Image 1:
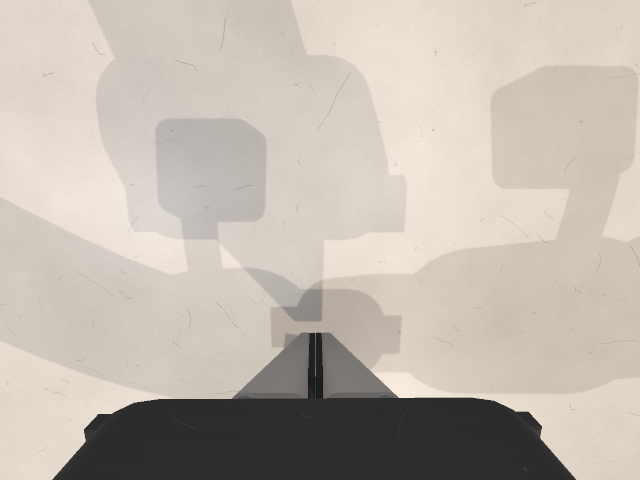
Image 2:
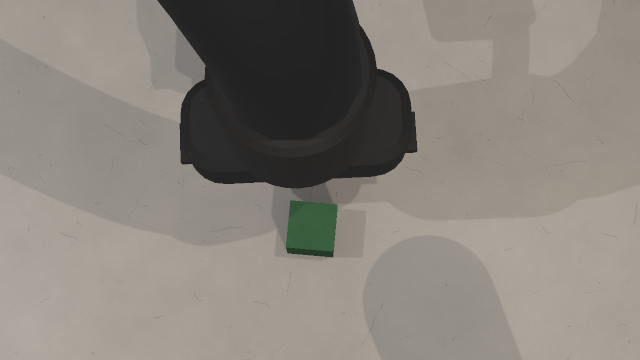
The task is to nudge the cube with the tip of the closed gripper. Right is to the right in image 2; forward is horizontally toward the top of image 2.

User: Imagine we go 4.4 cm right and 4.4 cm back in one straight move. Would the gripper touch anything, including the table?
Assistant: Yes.
